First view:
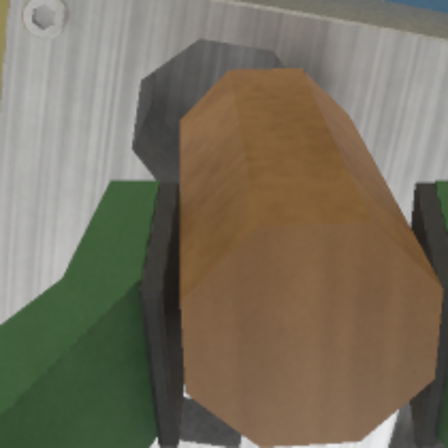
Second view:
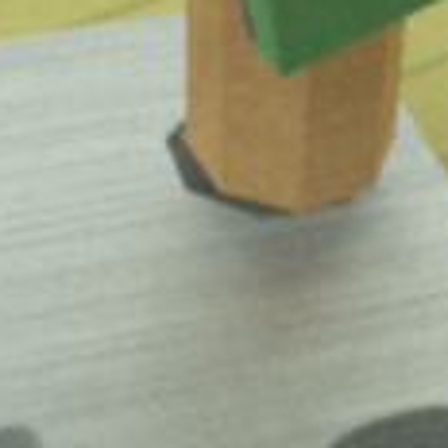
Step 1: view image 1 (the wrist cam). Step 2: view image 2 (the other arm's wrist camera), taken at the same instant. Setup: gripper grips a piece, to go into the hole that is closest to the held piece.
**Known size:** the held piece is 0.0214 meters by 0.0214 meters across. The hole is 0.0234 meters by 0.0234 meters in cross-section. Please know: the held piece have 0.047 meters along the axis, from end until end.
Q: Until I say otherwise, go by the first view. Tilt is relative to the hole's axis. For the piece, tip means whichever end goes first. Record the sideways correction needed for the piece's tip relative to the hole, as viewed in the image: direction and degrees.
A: Right, 5°

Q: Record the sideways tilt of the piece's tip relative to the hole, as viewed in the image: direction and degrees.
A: Left, 5°

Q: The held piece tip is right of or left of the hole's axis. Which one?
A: right
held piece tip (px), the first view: x=265, y=150
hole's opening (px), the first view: x=222, y=129
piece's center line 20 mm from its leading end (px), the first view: x=280, y=212
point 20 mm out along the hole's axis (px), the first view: x=213, y=182
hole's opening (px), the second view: x=274, y=146
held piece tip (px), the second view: x=290, y=136
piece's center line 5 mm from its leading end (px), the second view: x=292, y=101
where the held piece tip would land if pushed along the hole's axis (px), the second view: x=289, y=178
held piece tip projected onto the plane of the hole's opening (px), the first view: x=265, y=136
